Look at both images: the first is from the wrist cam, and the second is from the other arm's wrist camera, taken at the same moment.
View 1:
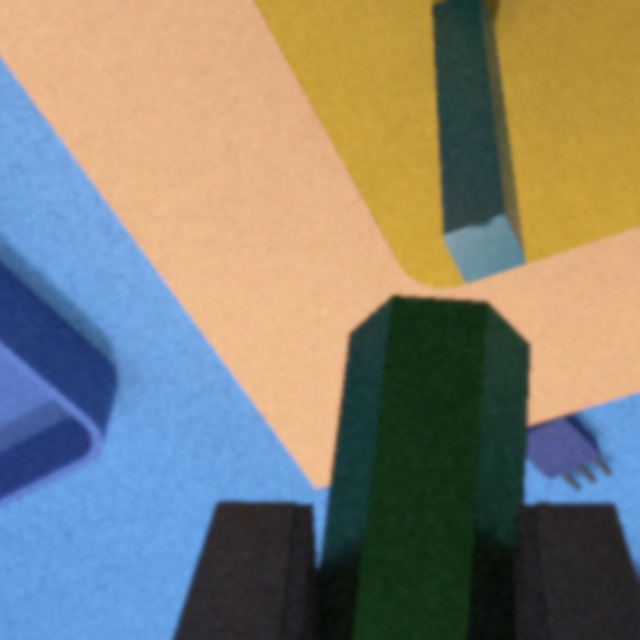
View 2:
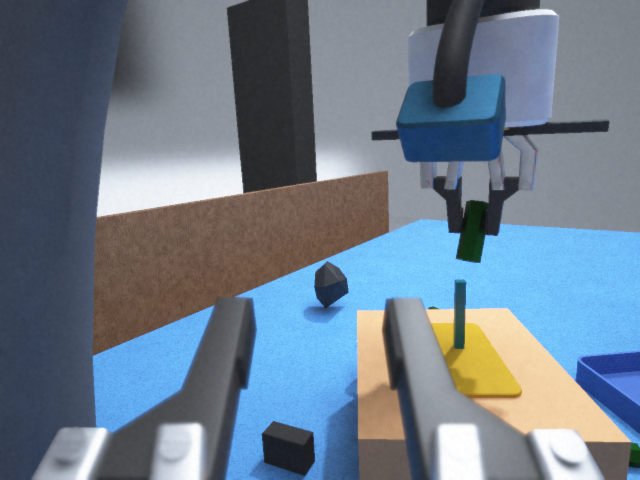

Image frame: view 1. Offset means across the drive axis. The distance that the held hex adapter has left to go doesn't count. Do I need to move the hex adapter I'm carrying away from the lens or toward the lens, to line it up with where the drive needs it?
I need to move it away from the lens.
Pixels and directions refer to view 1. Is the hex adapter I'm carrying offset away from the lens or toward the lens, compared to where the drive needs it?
It's offset toward the lens.
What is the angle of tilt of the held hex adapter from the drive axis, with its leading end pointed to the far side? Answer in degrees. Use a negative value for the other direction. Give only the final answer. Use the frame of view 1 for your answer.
-19
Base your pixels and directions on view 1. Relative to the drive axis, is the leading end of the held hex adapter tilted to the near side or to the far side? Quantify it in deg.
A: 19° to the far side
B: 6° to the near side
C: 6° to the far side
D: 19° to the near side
D
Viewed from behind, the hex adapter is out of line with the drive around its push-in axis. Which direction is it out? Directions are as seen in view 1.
Clockwise
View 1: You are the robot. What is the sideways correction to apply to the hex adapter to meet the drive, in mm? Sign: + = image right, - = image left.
+4.5 mm
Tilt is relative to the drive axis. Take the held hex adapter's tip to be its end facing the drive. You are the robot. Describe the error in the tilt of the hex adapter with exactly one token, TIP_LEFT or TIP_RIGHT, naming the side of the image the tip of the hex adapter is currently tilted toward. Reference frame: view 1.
TIP_RIGHT
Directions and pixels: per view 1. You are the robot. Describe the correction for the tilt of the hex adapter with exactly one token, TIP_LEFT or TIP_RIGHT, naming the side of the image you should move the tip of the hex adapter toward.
TIP_LEFT
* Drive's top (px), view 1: (484, 250)
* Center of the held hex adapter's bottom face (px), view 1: (440, 335)
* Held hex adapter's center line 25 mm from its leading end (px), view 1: (414, 630)
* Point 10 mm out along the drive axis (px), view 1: (491, 319)
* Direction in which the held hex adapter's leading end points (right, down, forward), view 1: [0.09, -0.88, 0.47]
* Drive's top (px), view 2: (460, 280)
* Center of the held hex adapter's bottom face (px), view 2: (467, 261)
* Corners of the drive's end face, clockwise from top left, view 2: (454, 279), (464, 279), (466, 282), (456, 282)
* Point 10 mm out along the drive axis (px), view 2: (460, 266)
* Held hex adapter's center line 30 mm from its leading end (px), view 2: (476, 215)
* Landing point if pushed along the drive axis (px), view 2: (467, 282)
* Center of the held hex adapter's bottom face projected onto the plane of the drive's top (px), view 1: (435, 233)
